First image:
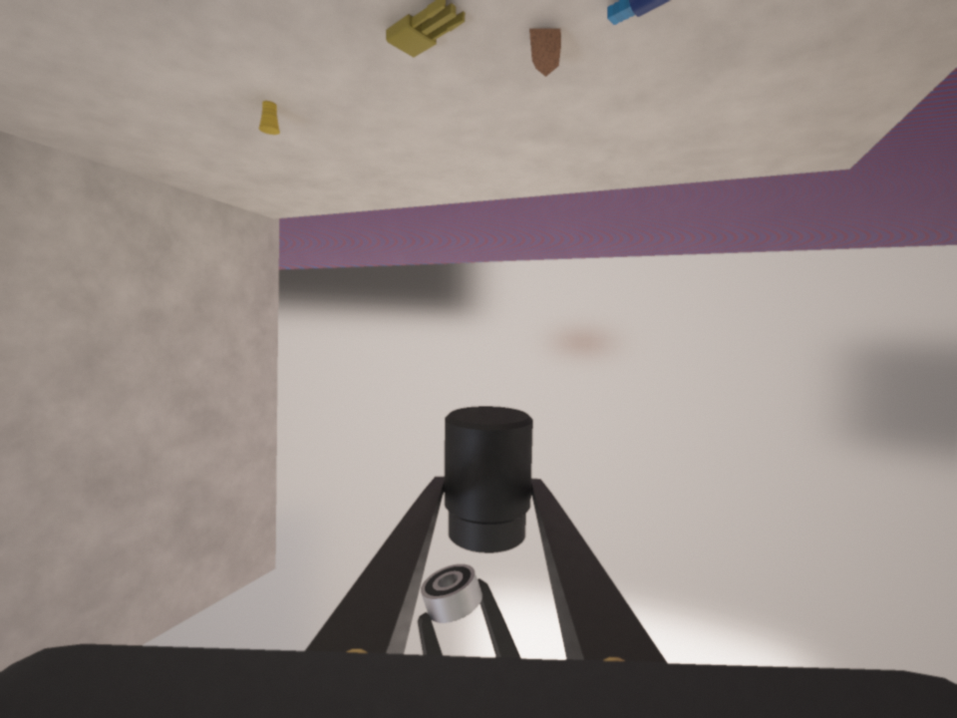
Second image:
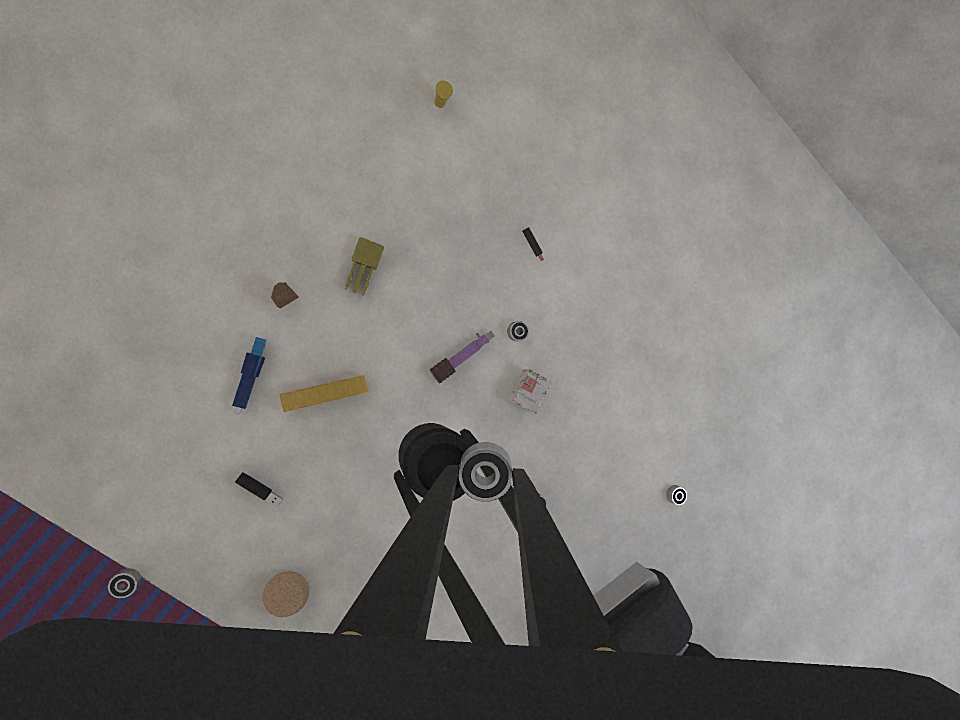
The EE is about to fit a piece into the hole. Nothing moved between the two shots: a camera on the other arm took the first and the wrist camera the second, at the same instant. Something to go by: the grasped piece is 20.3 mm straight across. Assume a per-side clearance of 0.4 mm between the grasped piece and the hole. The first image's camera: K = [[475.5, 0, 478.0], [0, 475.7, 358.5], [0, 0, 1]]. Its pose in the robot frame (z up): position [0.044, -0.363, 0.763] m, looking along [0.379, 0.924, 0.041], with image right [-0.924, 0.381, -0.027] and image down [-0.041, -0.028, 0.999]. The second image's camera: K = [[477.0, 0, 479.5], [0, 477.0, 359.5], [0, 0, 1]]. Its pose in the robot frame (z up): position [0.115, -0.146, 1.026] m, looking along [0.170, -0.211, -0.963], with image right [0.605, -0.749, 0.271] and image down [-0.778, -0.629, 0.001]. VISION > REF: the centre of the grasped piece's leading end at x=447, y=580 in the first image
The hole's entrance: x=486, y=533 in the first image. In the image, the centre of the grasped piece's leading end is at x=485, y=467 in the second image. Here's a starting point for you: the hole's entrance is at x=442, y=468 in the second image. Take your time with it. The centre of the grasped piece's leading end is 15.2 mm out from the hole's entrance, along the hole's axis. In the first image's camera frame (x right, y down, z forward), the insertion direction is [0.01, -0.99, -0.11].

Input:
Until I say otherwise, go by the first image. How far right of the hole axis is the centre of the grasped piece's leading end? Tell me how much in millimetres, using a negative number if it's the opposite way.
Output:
-13.8

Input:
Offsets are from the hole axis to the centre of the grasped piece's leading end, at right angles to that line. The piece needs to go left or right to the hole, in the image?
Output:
Right

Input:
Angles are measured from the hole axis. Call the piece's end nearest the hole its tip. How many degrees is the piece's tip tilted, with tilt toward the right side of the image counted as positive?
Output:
-17°

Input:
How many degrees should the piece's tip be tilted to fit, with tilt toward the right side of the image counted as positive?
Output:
17°

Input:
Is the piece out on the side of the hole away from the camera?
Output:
No

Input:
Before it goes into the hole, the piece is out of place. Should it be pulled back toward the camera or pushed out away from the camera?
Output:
Pushed out

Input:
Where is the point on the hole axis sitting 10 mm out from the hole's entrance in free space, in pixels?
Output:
x=486, y=559

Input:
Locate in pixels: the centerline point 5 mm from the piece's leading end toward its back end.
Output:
x=451, y=593

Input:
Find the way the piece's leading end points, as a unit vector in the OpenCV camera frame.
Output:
[-0.28, -0.95, -0.09]

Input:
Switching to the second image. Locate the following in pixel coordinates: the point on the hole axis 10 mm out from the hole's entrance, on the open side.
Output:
x=446, y=472

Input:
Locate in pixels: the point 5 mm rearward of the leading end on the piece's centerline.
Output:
x=485, y=471

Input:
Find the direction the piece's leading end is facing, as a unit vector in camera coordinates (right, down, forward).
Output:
[0.03, -0.10, 0.99]

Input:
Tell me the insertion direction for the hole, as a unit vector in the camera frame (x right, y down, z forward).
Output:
[-0.23, 0.06, 0.97]

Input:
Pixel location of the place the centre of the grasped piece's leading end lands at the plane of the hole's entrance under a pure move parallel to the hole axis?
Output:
x=477, y=461

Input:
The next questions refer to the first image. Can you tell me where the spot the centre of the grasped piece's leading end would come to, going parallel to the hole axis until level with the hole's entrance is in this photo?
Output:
x=448, y=539

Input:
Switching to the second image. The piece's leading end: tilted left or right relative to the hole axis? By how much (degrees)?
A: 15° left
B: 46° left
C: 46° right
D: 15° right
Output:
D

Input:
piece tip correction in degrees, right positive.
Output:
-15
